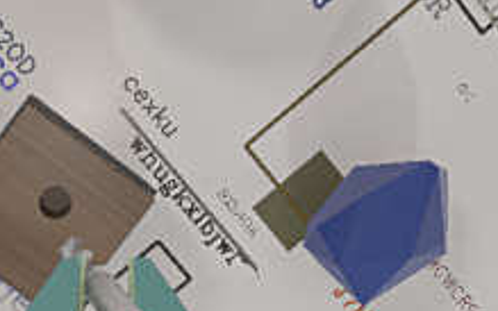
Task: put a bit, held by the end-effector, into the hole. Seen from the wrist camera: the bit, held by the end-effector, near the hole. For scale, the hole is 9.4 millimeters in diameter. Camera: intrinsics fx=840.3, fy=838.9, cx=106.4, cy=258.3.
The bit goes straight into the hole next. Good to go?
No. Tilt the bit's back end 8° to the left, pivoting on its leading end. Move the bit 3.9 mm to the left and 8.4 mm toward the top of the picture. Then guide it straight in.
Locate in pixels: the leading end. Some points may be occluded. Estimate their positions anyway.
(69, 246)
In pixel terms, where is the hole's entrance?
(55, 203)
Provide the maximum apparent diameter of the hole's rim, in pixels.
32 px
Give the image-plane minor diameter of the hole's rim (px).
32 px
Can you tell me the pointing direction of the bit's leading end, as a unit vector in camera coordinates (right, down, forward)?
[-0.19, -0.21, 0.96]
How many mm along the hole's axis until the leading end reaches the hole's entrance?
Can't tell exactly from nearly end-on: roughly 19 to 44 mm. A side view would help.
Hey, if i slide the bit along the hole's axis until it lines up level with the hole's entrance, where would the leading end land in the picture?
(68, 231)
